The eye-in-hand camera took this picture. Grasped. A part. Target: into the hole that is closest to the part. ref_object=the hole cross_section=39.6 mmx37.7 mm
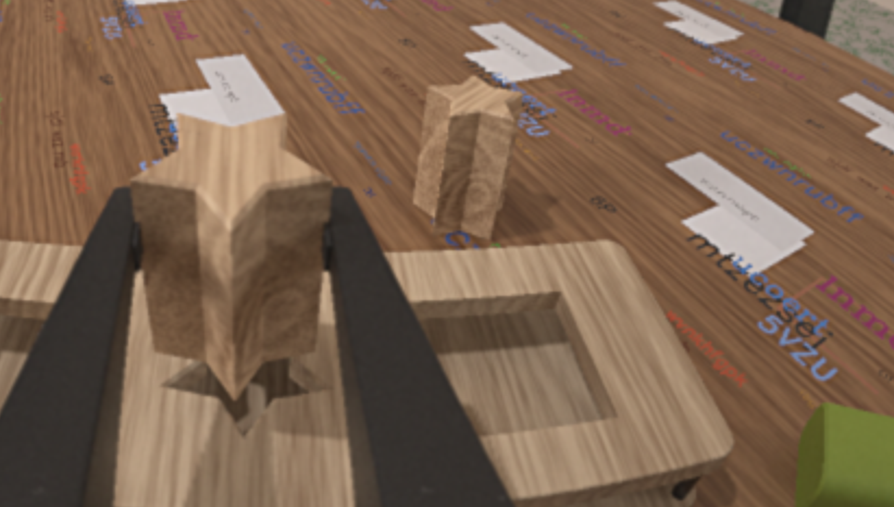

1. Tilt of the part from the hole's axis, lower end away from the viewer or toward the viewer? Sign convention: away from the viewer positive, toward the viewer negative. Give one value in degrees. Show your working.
If it were straight, the part would be seen about 43° from end-on
It's seen about 38° from end-on
Its rear end leans 43 - 38 = 5° toward the viewer, so its lower end points away from the viewer
So: 5
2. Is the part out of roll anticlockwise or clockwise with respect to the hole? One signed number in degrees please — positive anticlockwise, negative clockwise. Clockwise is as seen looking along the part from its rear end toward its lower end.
2
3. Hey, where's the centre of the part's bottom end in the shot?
[234, 335]
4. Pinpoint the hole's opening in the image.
[247, 368]
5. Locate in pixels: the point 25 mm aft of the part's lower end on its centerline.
[233, 266]
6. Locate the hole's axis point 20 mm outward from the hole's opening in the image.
[246, 314]
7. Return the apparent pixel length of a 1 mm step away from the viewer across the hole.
2.9
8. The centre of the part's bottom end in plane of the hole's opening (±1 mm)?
no
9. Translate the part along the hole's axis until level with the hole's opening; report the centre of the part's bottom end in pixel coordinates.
[235, 368]
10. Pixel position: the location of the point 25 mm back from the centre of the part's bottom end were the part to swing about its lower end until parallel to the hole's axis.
[232, 259]
